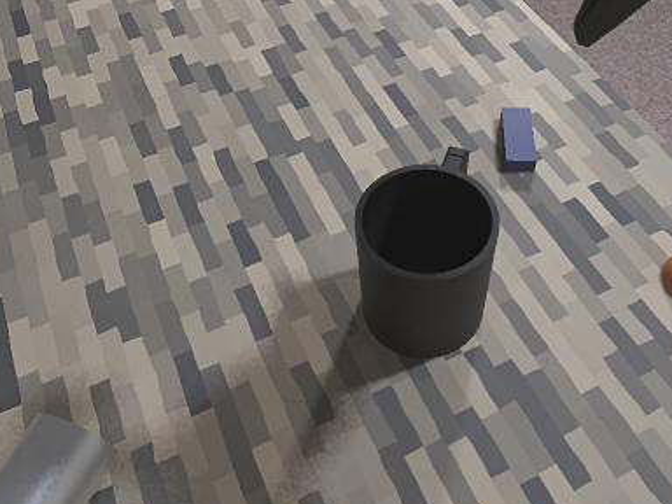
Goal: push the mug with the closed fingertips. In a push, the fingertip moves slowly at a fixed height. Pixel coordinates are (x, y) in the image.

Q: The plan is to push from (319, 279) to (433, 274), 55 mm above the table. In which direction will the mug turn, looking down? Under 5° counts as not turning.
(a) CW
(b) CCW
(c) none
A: b
